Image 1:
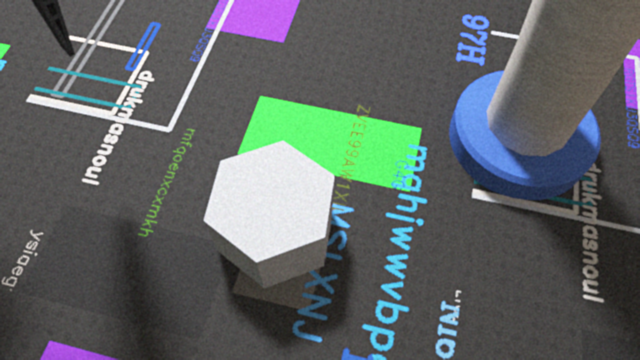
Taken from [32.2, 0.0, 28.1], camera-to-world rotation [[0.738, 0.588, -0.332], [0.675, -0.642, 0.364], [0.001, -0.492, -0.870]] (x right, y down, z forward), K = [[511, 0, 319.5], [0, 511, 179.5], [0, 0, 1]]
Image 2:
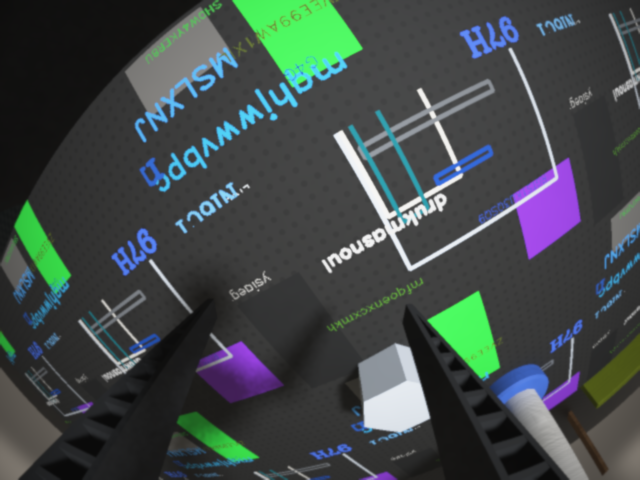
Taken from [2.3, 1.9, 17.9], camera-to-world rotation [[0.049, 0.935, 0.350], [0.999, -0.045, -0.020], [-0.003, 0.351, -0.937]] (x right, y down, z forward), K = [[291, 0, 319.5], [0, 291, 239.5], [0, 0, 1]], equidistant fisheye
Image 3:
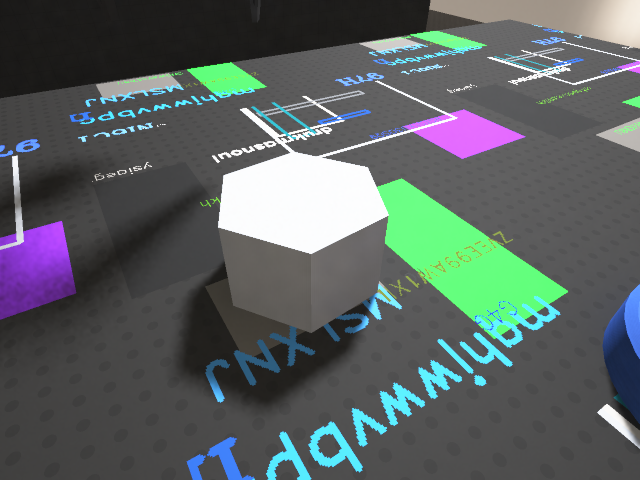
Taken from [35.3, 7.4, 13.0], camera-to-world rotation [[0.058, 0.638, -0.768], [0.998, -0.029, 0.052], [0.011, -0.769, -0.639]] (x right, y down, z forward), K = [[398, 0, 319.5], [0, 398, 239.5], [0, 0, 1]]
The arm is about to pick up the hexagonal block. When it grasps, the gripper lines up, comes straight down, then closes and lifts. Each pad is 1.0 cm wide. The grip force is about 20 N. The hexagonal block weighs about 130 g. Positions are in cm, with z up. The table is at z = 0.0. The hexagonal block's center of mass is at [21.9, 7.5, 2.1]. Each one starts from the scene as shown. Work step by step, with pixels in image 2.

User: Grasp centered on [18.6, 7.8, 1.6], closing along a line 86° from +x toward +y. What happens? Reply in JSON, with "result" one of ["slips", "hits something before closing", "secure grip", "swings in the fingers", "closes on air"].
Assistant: Open fingertips: [356, 360] and [451, 354]
Their height above the table: 1.6 cm
Way in: clear.
The fingers overlap it by 2.7 cm from their tips.
They meet a corner or a slope.
That's too steep for friction to hold.
Answer: {"result": "slips"}

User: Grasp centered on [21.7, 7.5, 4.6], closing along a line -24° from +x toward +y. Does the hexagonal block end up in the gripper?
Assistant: Open fingertips: [380, 436] and [433, 378]
Their height above the table: 4.6 cm
Way in: clear.
Between the pads: nothing. They close 0.3 cm short of it.
Answer: No
